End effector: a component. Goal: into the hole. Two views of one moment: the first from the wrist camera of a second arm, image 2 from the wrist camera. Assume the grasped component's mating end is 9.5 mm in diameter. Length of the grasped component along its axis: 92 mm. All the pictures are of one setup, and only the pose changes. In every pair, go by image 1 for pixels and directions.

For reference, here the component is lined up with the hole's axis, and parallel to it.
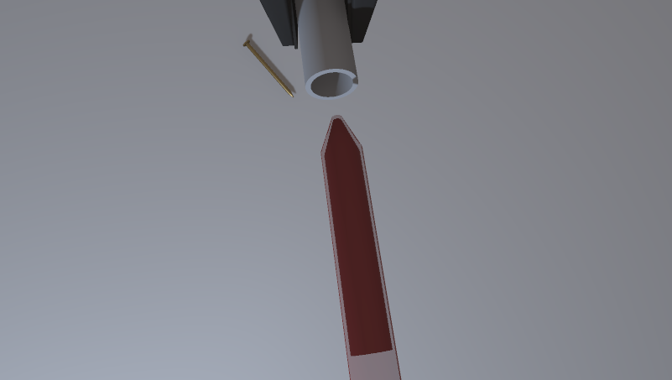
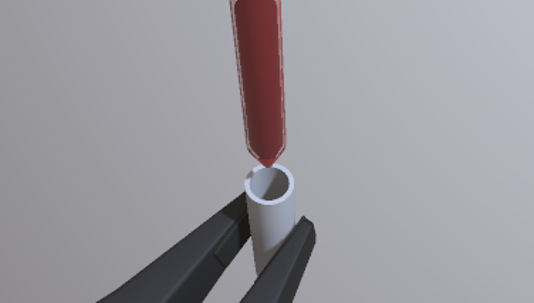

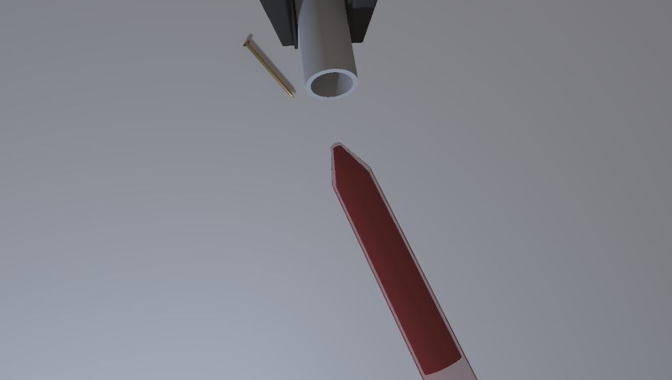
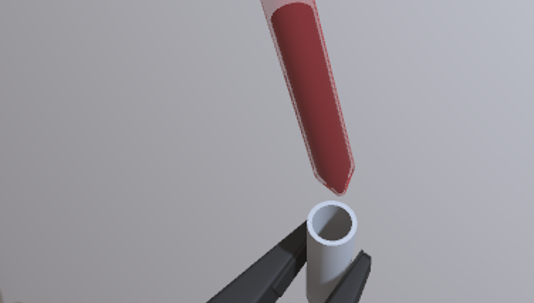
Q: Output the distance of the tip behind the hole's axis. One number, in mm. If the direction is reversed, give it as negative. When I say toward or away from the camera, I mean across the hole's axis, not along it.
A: 1

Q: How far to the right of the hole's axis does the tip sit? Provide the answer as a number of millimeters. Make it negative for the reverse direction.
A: -1
